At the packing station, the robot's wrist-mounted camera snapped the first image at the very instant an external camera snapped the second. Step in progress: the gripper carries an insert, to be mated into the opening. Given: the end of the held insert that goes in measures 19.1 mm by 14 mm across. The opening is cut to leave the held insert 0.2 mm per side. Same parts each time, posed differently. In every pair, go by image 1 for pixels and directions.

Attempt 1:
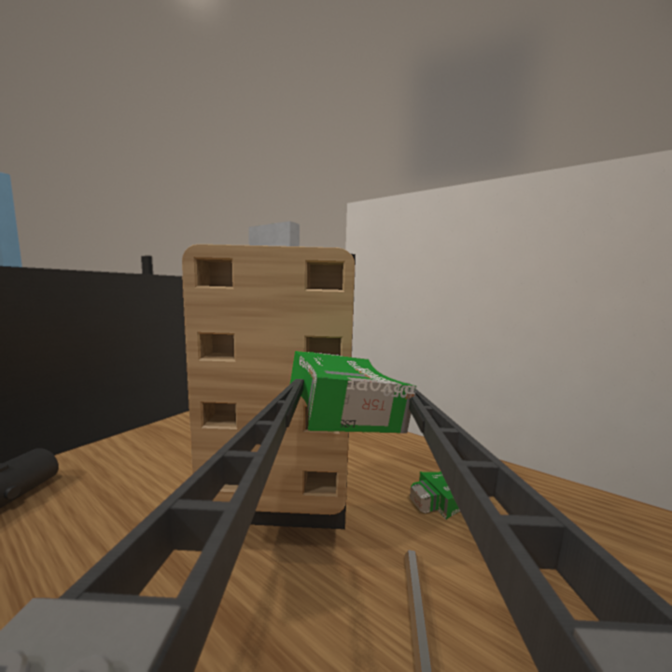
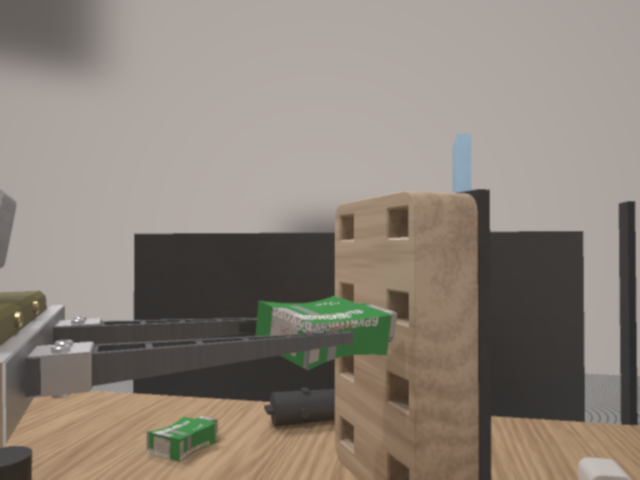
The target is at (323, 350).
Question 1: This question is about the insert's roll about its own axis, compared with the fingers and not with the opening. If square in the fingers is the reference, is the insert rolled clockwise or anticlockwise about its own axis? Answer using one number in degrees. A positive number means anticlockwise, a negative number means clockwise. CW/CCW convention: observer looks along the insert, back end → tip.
-8
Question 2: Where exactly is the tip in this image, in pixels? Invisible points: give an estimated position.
(321, 365)

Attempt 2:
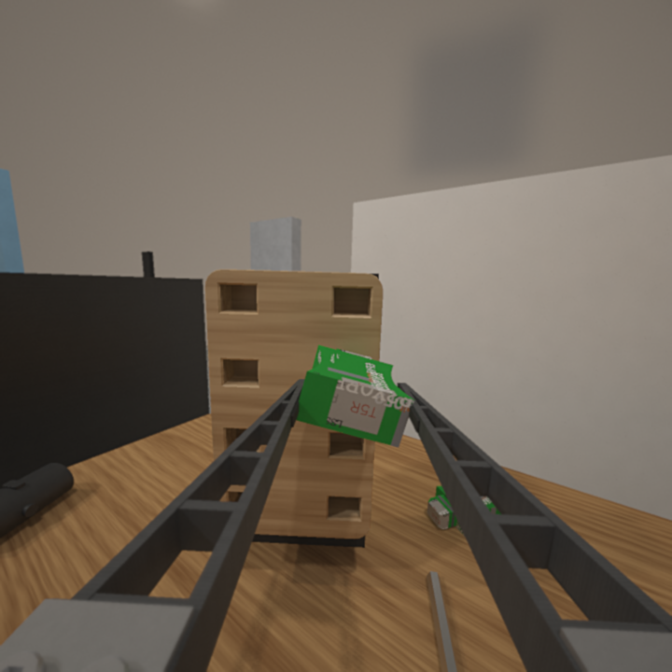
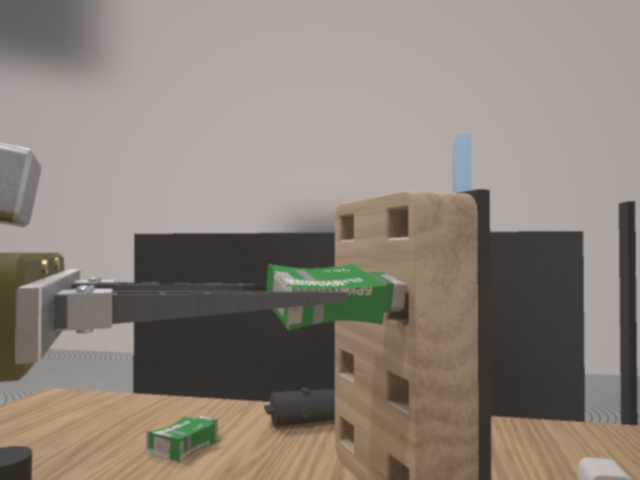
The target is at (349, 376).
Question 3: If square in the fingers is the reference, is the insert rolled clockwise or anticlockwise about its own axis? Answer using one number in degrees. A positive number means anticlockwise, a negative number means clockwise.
-14
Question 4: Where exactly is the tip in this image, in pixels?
(350, 363)

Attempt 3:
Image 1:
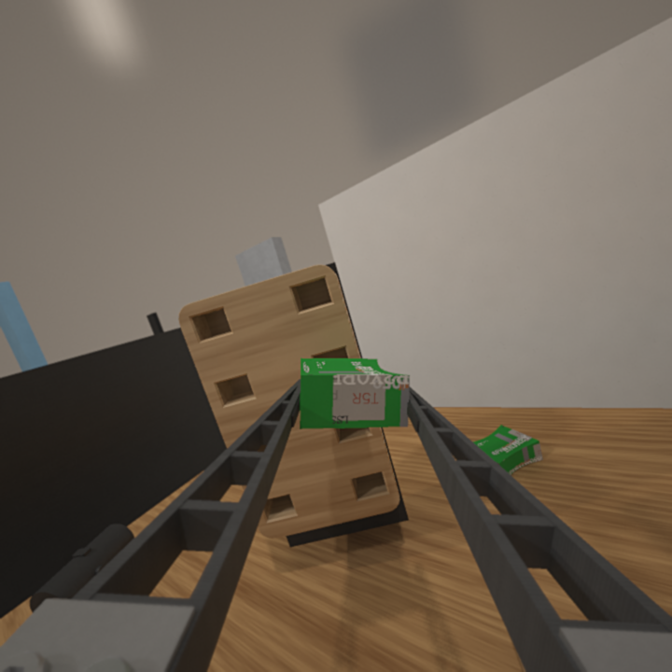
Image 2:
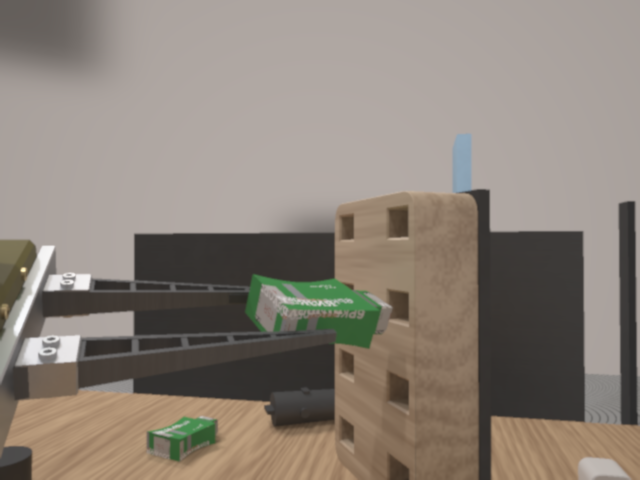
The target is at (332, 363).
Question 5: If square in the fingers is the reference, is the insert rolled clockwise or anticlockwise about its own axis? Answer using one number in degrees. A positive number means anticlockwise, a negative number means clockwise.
1
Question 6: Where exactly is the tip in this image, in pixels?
(335, 371)

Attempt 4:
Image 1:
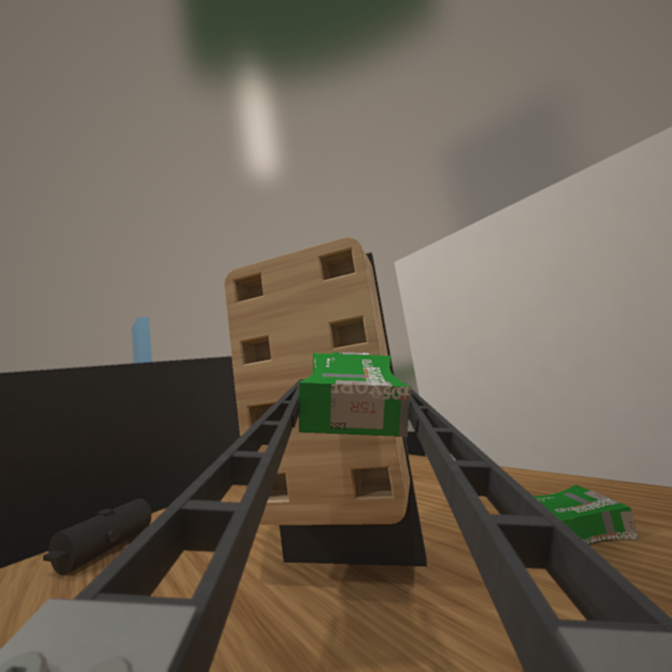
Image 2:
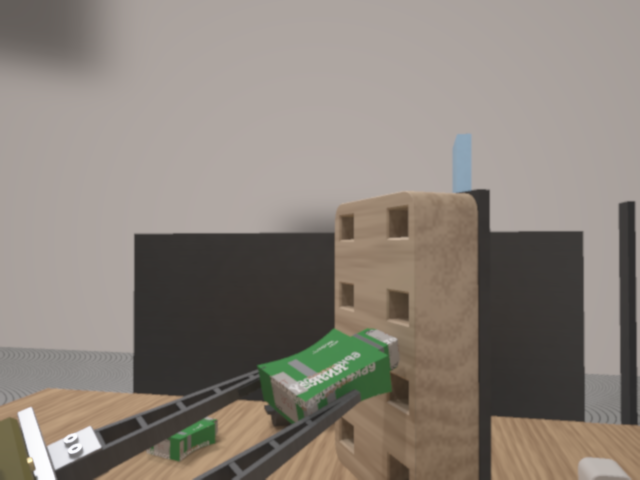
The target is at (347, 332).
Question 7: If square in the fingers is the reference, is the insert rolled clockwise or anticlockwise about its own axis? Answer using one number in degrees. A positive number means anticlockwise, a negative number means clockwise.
0
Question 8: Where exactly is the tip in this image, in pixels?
(350, 363)
